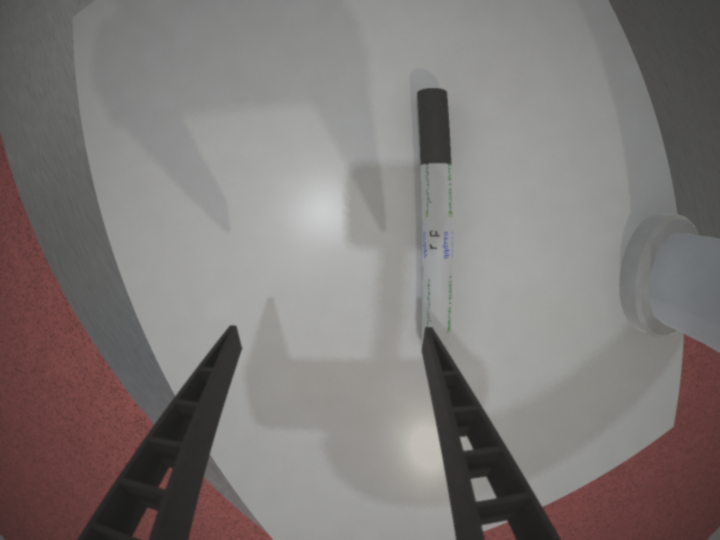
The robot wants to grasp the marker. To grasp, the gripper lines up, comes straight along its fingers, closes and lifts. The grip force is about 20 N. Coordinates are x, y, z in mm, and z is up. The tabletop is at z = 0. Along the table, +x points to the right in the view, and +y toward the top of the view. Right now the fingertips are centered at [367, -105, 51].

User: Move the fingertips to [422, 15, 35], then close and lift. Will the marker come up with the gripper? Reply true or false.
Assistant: false
